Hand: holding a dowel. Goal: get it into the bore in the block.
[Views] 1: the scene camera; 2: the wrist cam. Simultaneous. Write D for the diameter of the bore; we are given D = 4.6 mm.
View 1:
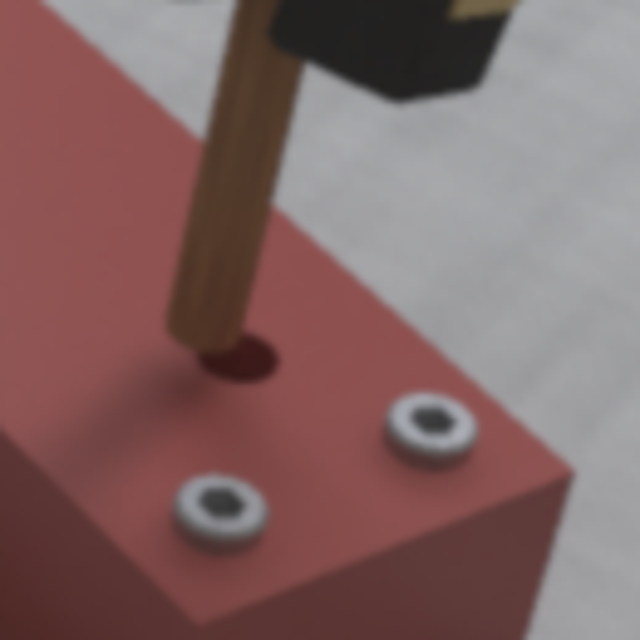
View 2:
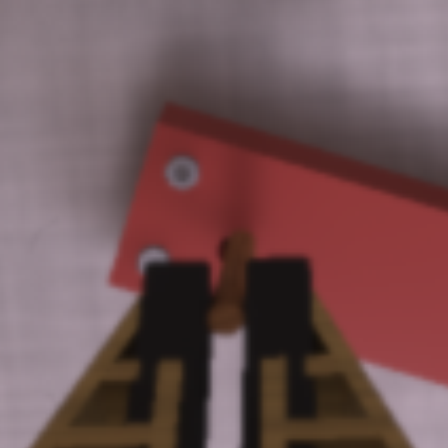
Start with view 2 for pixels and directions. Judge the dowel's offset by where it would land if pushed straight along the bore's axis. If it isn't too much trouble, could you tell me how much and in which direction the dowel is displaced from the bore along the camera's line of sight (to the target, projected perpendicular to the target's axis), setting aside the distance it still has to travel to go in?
2.1 mm toward the camera

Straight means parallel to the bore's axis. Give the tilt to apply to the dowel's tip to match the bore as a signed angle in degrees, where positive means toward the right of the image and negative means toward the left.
-2°

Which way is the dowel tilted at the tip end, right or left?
Right

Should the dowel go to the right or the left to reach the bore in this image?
The left

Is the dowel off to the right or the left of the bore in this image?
The right

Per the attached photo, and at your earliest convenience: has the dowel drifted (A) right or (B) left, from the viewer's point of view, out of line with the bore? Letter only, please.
A
